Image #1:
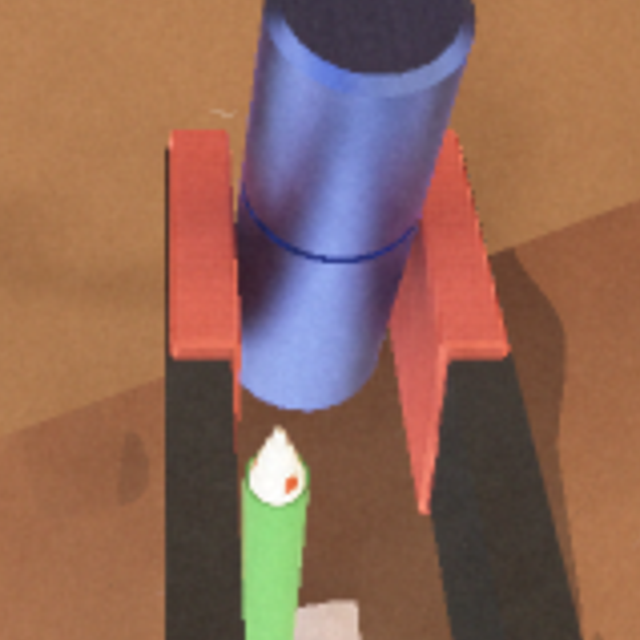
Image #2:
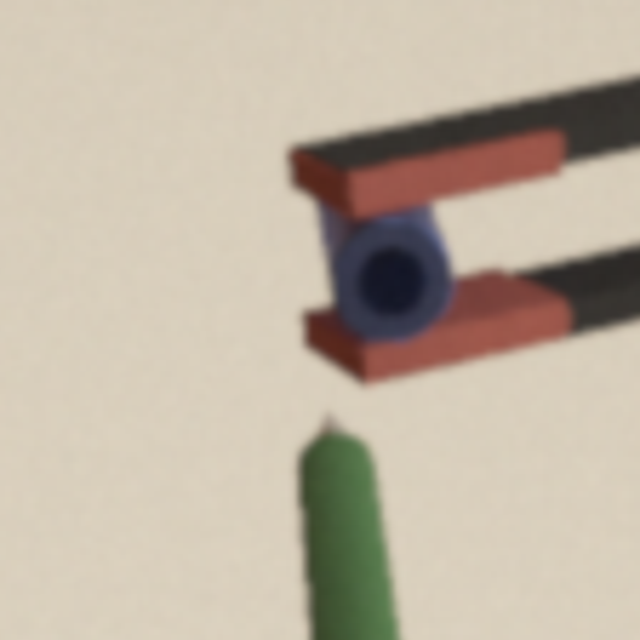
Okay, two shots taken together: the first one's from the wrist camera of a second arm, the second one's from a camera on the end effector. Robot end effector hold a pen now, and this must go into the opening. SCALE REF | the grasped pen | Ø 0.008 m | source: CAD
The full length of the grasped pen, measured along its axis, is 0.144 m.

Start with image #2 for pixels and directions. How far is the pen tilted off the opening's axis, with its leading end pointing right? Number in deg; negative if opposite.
+1
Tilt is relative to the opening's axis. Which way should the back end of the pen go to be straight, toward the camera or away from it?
Toward the camera, by 4°.
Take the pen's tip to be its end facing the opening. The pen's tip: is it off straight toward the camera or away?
Toward, by 4°.
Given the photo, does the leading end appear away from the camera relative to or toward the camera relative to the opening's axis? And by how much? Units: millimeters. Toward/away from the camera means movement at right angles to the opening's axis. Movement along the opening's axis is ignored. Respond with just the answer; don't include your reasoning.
away, 0.9 mm
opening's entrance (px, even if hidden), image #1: [300, 338]
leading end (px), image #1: [279, 429]
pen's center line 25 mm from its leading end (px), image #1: [275, 510]
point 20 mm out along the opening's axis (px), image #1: [280, 429]
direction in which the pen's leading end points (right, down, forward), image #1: [-0.02, -0.55, -0.83]
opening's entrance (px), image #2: [391, 282]
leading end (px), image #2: [329, 415]
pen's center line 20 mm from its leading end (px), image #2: [338, 492]
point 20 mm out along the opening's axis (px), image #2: [404, 329]
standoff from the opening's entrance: 40.9 mm
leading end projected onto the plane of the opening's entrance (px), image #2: [314, 308]
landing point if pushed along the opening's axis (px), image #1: [317, 251]
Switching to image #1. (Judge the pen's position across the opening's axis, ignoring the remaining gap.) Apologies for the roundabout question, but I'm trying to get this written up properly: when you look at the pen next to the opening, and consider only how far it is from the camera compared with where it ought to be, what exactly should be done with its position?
Move it closer to the camera
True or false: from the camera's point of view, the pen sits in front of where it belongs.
False
